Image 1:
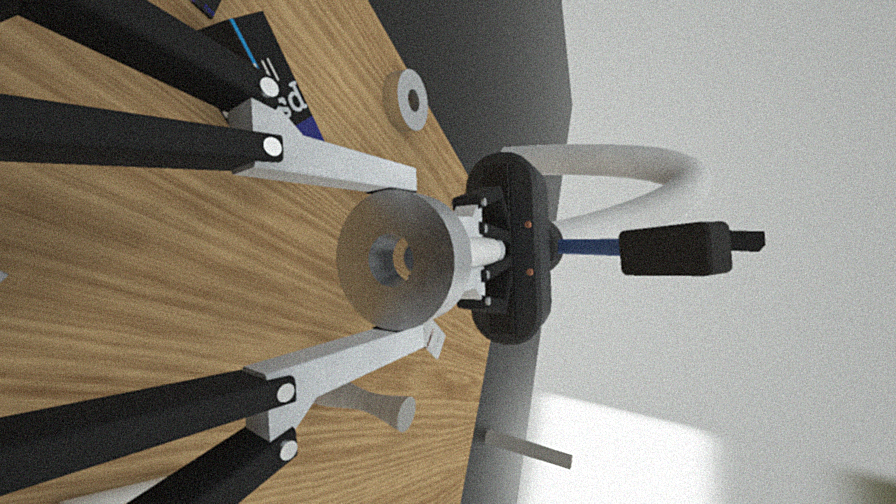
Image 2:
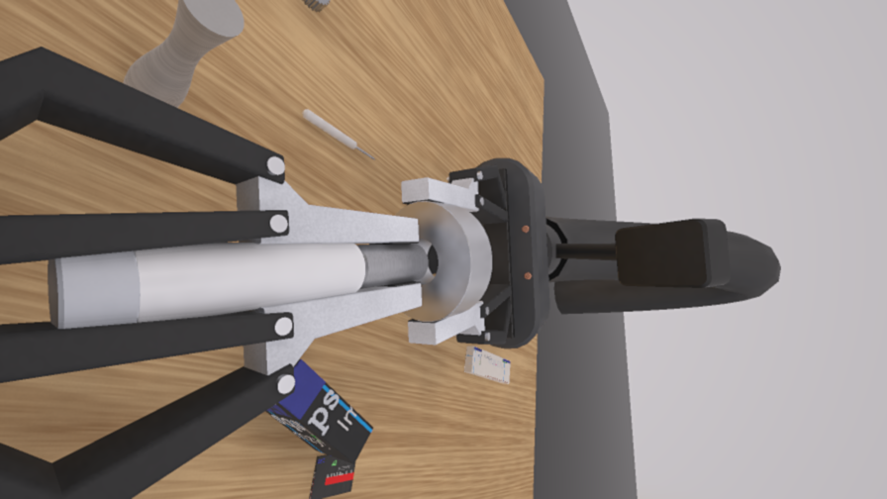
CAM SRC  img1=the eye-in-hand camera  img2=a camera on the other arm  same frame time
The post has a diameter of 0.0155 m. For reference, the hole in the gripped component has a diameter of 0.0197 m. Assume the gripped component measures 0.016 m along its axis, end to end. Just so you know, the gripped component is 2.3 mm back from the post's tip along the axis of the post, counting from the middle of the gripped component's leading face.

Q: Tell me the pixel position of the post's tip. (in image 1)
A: [416, 257]
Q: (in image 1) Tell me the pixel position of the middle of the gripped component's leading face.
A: [413, 258]
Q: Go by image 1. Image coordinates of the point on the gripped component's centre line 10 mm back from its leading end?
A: [399, 259]
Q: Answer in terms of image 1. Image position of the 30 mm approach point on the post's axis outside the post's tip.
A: [370, 262]
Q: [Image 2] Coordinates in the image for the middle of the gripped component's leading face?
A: [420, 261]
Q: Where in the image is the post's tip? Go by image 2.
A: [416, 261]
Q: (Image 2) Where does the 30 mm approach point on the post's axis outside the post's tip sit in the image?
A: [457, 258]
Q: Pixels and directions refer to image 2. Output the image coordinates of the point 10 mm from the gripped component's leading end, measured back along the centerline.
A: [434, 260]
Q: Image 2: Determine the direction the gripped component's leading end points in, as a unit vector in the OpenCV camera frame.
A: [-0.60, 0.03, -0.80]
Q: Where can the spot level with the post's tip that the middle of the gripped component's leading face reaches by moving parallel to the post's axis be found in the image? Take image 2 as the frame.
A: [416, 261]
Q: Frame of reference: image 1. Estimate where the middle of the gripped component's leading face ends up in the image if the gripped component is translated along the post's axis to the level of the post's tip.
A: [416, 257]
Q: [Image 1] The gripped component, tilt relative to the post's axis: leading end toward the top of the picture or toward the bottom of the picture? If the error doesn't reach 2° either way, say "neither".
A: neither
